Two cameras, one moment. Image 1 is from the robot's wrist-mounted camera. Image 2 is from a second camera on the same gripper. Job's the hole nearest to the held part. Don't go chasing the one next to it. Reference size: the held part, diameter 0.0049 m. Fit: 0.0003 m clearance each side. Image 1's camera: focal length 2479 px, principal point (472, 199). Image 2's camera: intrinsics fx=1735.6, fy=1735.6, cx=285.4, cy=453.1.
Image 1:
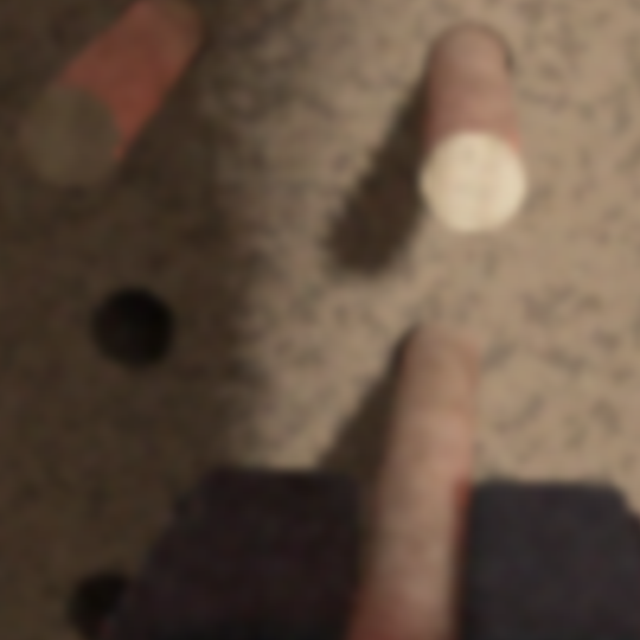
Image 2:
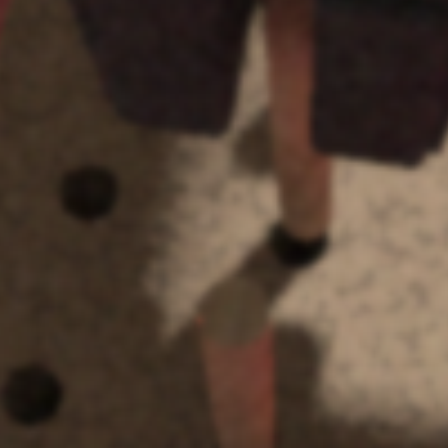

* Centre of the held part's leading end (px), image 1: (442, 355)
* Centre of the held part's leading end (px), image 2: (306, 212)
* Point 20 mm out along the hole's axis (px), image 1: (431, 454)
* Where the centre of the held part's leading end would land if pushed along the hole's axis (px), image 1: (442, 342)
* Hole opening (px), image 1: (433, 362)
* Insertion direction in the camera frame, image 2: [0.00, 0.22, 0.97]
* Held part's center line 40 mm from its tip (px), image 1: (414, 571)
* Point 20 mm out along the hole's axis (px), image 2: (300, 152)
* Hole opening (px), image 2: (298, 239)

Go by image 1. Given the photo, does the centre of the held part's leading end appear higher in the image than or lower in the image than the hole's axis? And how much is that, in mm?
Higher, 1 mm

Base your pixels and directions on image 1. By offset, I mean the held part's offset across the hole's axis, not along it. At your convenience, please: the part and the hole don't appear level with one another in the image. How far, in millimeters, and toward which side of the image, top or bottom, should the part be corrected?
Toward the bottom, 1 mm
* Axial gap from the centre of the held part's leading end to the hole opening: 3 mm

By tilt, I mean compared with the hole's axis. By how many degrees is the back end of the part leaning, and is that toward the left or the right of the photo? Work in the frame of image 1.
2°, toward the left.
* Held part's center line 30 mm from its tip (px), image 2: (299, 59)
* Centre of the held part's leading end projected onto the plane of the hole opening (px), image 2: (306, 226)

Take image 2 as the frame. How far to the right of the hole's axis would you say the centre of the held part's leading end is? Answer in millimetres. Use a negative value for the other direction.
1

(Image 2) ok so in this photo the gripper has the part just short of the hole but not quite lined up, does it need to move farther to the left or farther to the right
farther to the left
